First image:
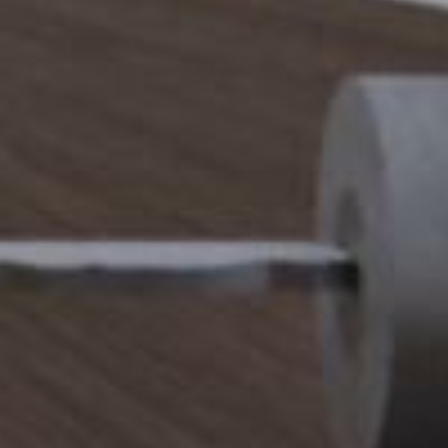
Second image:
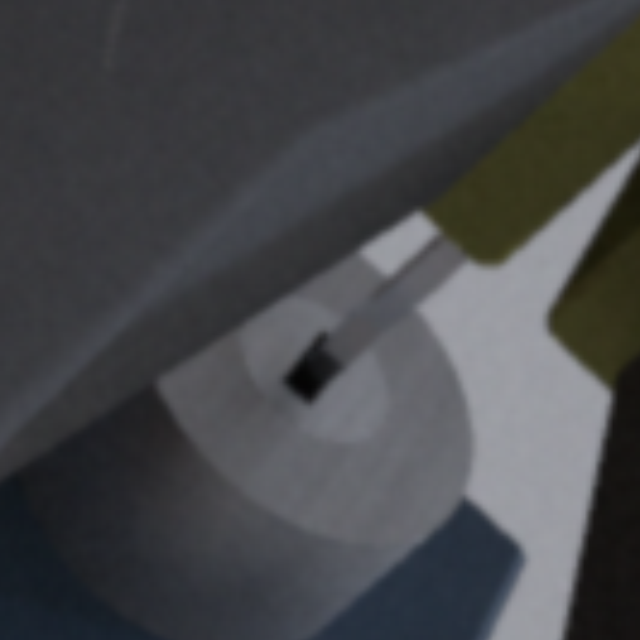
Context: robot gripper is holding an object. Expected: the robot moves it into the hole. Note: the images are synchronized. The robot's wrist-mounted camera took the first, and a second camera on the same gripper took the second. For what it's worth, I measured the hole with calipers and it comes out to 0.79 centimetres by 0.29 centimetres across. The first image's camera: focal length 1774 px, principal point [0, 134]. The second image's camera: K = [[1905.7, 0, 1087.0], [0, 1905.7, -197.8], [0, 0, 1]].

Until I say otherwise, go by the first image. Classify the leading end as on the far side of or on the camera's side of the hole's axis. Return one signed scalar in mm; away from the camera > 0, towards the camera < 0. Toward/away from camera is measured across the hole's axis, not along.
0.0
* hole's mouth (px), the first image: [350, 271]
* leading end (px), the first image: [348, 268]
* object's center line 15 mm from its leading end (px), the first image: [154, 269]
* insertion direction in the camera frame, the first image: [1.00, 0.00, 0.00]
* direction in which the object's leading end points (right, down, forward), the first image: [1.00, 0.00, 0.00]
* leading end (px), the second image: [319, 368]
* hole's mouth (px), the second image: [315, 367]
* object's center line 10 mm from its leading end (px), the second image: [410, 285]
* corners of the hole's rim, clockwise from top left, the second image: [322, 329], [349, 355], [309, 407], [280, 381]
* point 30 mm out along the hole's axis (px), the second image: [594, 116]
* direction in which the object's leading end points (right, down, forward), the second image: [-0.74, 0.66, 0.14]
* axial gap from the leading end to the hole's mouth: 0.2 mm
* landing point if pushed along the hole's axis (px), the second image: [317, 369]
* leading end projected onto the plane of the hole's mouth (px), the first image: [350, 268]
